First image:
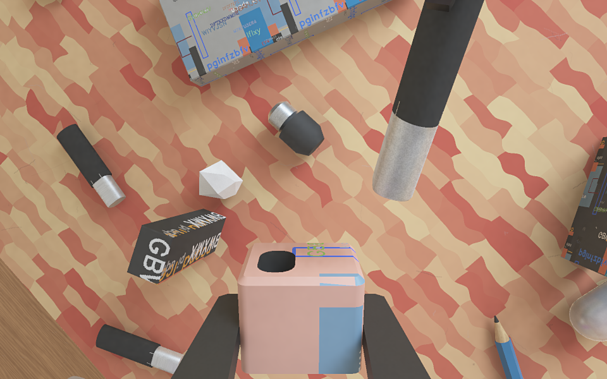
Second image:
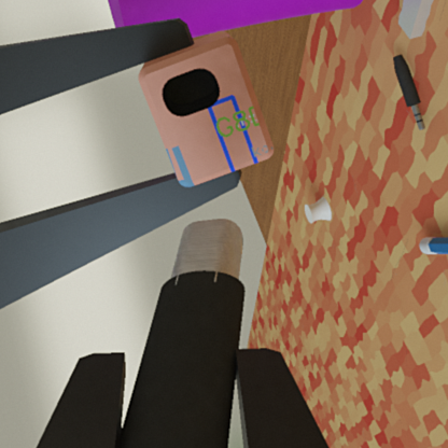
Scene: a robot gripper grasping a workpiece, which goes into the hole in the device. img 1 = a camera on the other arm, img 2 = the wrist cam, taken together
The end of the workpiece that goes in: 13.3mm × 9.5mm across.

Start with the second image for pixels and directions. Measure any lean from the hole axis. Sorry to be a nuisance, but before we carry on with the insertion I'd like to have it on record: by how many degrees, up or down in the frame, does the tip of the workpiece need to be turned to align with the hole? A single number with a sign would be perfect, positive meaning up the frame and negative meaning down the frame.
-15°

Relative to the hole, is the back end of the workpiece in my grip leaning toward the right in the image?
No

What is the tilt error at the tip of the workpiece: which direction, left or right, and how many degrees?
Right, 9°

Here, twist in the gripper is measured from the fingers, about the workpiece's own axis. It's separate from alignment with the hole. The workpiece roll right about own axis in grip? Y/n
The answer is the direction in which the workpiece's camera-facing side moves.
no

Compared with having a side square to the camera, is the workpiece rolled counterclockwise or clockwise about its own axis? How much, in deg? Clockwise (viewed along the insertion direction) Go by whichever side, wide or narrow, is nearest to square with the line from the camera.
counterclockwise, 21°

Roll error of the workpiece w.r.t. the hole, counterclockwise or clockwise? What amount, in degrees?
clockwise, 9°

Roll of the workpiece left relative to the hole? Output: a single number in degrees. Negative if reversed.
-9

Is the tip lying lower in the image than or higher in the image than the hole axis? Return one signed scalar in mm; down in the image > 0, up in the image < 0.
28.3

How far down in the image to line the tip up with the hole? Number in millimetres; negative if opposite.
-28.3

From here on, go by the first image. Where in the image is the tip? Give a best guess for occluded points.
[391, 187]

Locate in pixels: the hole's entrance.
[276, 260]

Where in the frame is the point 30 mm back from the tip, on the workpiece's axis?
[433, 59]

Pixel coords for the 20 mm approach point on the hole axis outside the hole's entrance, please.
[275, 188]

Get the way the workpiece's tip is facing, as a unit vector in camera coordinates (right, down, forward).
[-0.18, 0.87, 0.46]

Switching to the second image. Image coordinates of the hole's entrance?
[190, 92]

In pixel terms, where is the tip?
[213, 236]

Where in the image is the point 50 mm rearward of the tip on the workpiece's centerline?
[175, 428]

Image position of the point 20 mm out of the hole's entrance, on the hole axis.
[192, 107]

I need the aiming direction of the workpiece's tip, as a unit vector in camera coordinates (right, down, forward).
[0.13, -0.50, 0.86]

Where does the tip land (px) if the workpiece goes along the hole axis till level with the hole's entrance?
[209, 205]

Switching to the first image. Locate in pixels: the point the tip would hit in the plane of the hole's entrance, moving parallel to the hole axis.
[386, 270]
